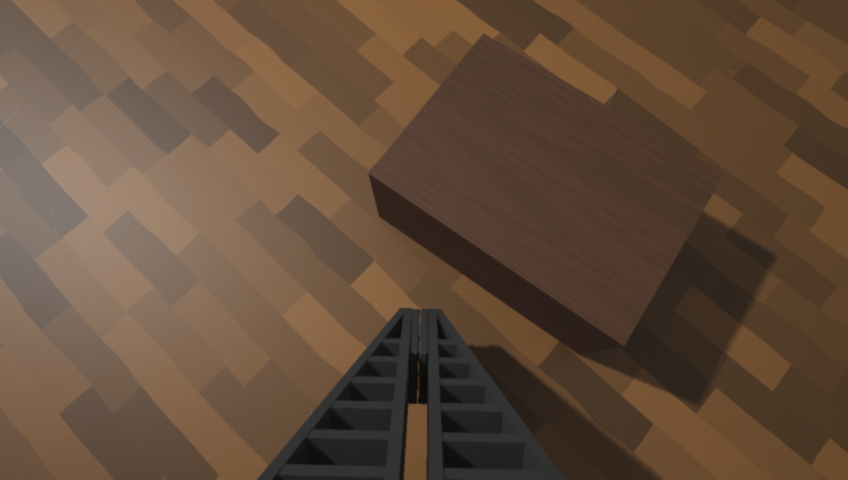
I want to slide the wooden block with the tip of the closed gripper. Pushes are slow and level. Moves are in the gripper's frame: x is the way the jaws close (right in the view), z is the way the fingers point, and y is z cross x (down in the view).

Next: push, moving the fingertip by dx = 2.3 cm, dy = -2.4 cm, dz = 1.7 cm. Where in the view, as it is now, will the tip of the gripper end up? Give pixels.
(499, 231)

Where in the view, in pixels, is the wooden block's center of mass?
(532, 197)

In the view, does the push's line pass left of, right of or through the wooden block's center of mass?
Through it

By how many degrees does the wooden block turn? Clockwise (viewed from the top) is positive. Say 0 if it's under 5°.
0

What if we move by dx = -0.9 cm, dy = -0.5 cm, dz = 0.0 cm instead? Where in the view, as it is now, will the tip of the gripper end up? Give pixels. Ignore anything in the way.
(386, 314)

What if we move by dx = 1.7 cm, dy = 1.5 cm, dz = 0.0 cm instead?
(478, 380)

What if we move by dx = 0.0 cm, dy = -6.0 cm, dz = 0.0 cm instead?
(424, 109)

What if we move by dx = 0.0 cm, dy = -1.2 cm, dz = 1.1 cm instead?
(421, 278)
